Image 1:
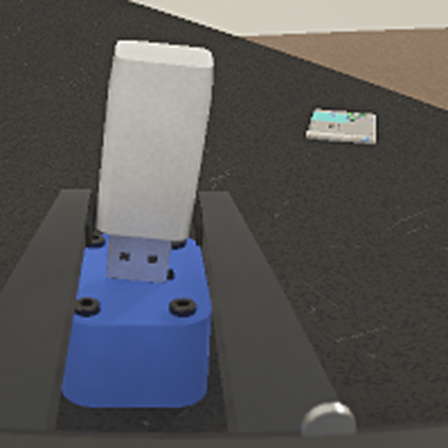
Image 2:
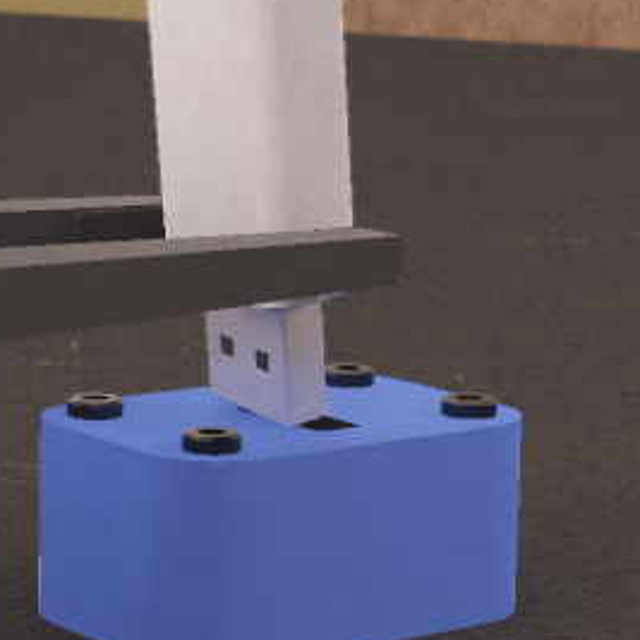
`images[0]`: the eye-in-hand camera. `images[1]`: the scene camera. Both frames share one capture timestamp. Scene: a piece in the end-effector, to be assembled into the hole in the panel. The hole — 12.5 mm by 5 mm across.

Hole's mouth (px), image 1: (143, 274)
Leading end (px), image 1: (135, 274)
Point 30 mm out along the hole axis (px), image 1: (144, 131)
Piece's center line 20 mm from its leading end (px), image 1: (147, 188)
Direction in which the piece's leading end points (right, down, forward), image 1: [-0.11, 0.90, 0.43]
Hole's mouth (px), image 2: (297, 417)
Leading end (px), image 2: (268, 405)
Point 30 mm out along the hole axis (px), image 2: (306, 87)
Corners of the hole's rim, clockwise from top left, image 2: (234, 408), (277, 403), (363, 426), (319, 432)
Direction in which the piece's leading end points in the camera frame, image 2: [0.06, 0.94, 0.34]
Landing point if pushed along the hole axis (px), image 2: (268, 416)
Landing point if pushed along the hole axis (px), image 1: (135, 279)
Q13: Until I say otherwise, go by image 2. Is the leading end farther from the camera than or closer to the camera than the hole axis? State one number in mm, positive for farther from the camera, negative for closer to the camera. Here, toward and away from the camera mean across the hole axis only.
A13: 0
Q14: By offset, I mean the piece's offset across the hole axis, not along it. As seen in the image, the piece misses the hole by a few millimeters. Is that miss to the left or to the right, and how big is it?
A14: To the left, 3 mm
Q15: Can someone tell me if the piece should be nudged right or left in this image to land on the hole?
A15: It should be nudged right.
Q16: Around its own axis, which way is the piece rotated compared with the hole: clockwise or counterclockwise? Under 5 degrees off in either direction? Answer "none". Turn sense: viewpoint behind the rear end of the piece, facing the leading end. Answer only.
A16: none
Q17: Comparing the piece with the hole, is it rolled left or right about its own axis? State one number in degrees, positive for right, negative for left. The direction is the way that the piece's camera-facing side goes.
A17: -1.1
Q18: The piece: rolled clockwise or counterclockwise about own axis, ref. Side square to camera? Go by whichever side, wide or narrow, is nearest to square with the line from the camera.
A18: Counterclockwise
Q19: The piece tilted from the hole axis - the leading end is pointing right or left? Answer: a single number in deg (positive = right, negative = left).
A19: +4.5
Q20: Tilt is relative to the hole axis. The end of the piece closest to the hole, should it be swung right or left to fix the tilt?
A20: It should be swung left.
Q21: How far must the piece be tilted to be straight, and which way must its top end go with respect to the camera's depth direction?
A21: 10.6 degrees, top end away from the camera
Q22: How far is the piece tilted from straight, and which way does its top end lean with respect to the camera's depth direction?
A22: 10.6 degrees, top end toward the camera
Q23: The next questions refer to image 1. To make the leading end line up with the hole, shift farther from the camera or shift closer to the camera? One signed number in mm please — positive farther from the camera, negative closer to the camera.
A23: +2
